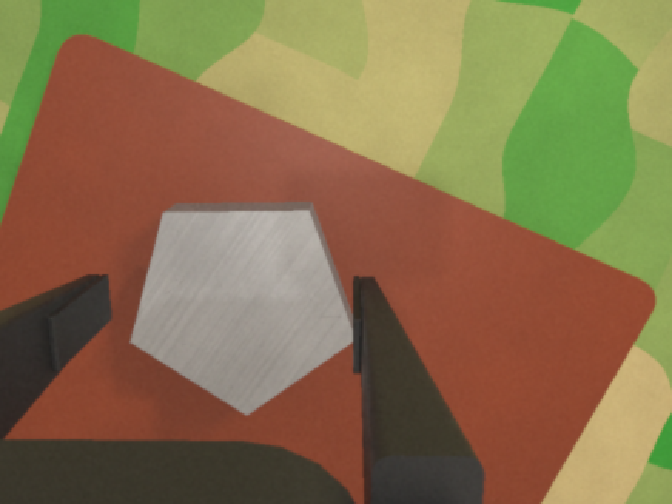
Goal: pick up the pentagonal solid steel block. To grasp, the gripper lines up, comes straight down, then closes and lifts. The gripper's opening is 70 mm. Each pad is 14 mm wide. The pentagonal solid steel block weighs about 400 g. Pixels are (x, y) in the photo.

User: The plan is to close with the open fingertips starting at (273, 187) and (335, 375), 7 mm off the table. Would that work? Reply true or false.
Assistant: true
